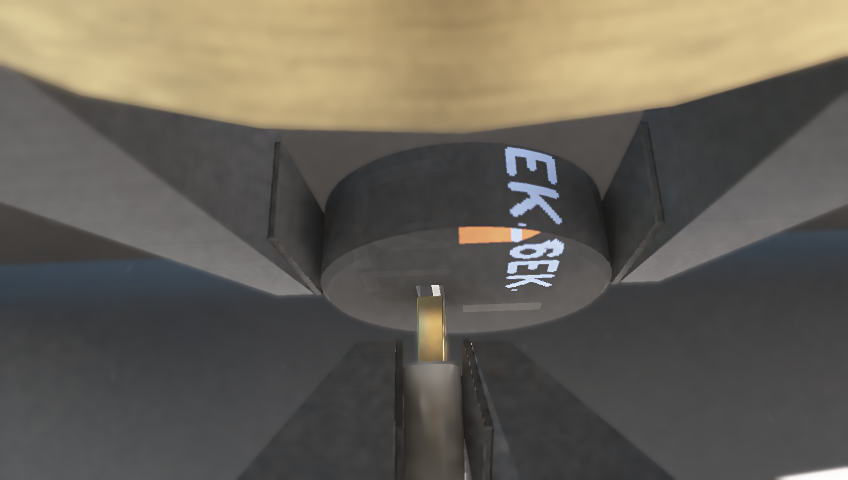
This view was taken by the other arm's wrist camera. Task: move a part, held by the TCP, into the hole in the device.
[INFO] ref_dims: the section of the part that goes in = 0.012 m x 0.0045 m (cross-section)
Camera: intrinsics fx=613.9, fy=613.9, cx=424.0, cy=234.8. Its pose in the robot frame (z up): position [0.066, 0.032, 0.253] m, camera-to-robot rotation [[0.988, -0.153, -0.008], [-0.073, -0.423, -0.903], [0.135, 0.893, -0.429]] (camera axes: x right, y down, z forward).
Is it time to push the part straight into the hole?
Yes. It's lined up and straight, so slide it straight in.
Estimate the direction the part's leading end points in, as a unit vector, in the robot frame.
[0.12, 0.01, -0.99]
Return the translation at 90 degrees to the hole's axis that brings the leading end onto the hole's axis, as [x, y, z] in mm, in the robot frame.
[0.0, 0.0, 0.0]
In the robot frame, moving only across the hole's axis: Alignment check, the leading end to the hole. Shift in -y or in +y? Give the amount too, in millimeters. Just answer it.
0.0 mm
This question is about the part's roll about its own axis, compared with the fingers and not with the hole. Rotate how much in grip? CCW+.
-6°
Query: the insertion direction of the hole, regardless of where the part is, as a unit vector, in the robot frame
[0.12, 0.00, -0.99]
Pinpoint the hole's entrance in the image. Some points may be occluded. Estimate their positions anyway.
(431, 296)
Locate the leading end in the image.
(431, 306)
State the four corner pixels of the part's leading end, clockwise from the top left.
(416, 296), (442, 295), (445, 315), (421, 316)
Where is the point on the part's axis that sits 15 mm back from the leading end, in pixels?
(433, 389)
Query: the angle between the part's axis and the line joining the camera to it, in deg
72
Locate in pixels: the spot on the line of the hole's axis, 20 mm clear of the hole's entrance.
(433, 408)
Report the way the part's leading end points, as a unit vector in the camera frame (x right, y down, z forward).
[-0.02, -0.91, 0.42]
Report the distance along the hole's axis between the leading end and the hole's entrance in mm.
1.8 mm
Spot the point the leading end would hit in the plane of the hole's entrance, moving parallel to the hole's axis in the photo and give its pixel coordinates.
(431, 296)
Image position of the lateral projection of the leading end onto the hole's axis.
(431, 306)
